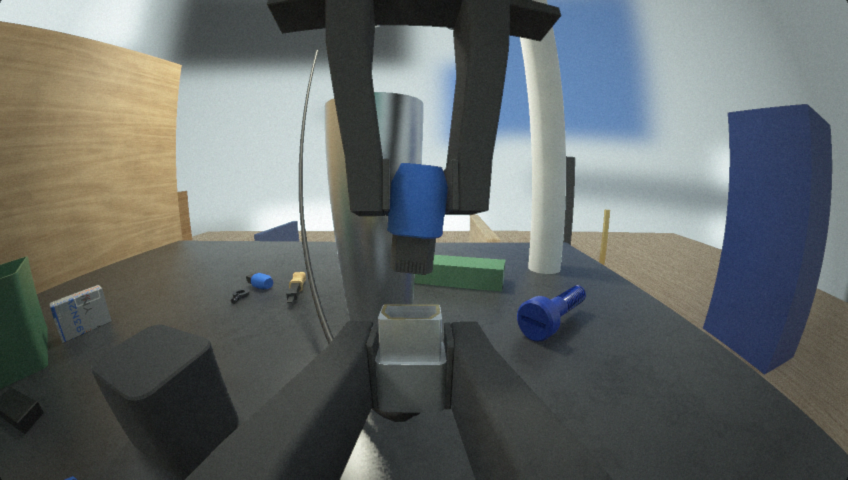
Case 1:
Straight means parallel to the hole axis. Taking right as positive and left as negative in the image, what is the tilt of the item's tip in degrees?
-6°

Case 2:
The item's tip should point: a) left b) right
b

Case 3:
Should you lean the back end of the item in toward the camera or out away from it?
away

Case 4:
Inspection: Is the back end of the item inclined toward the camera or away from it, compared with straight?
The back end is inclined 5° toward the camera.

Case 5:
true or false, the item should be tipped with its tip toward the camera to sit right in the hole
true

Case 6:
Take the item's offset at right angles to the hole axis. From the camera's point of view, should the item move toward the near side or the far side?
Toward the near side.

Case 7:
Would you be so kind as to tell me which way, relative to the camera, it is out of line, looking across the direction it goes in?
Away from the camera
